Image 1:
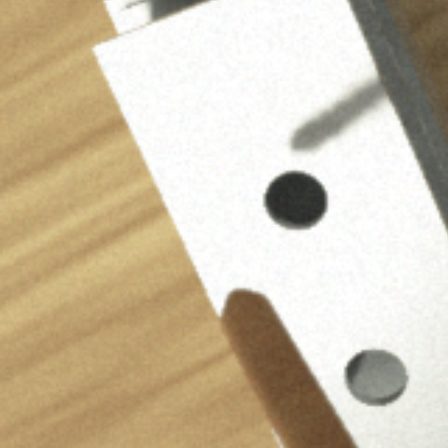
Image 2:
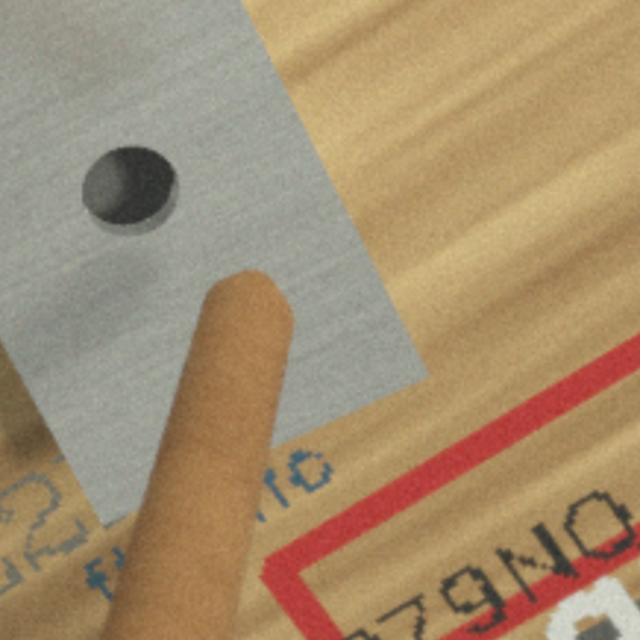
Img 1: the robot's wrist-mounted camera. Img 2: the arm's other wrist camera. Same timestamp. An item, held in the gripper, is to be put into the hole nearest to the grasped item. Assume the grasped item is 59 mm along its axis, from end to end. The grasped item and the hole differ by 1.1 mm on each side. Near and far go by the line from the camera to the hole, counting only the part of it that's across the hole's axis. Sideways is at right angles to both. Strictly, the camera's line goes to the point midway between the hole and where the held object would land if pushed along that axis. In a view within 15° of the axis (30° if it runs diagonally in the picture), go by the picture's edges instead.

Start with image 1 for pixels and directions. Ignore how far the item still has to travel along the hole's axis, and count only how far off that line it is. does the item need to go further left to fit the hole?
no
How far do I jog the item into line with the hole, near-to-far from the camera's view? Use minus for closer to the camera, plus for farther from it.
-3 mm
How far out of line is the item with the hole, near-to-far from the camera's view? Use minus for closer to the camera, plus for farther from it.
+3 mm
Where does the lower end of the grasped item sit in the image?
[238, 300]
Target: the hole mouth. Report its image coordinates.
[296, 200]
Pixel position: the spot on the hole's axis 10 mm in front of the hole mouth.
[287, 235]
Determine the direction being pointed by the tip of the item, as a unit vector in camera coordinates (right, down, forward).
[-0.33, -0.21, 0.92]
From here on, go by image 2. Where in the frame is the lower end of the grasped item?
[254, 290]
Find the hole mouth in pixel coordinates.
[130, 191]
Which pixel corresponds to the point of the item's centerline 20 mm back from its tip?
[215, 444]
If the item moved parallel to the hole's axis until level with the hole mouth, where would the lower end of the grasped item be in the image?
[179, 162]
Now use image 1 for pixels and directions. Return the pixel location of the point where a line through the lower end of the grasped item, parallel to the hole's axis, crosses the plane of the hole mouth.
[262, 216]
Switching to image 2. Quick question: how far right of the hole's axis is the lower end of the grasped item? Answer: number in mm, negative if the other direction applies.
5
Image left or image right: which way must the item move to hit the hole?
Image left
